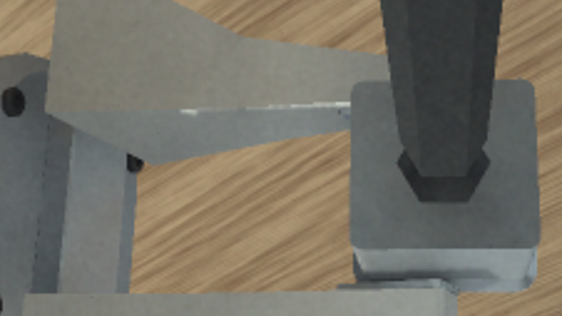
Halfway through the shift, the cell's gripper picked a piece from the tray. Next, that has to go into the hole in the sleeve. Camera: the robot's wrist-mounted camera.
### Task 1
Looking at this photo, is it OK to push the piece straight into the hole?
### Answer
Yes. It's lined up and straight, so slide it straight in.
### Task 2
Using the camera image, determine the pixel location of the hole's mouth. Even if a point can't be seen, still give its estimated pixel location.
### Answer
(443, 162)
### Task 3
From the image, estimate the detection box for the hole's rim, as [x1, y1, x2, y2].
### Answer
[399, 123, 488, 202]
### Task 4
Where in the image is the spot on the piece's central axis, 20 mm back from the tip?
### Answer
(442, 90)
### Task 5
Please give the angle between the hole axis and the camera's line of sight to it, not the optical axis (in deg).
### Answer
15.3°
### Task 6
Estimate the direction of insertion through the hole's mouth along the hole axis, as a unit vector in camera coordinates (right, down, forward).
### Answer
[0.06, 0.33, 0.94]
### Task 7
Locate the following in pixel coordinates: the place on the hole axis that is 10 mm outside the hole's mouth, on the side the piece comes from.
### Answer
(443, 142)
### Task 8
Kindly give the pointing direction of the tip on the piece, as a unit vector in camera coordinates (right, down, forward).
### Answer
[0.06, 0.33, 0.94]
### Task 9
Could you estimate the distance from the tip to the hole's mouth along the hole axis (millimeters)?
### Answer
11 mm
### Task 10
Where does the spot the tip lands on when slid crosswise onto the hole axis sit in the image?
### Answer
(443, 140)
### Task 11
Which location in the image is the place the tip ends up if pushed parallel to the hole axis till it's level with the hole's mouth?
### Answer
(443, 162)
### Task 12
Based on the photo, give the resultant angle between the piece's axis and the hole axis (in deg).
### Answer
0.0°
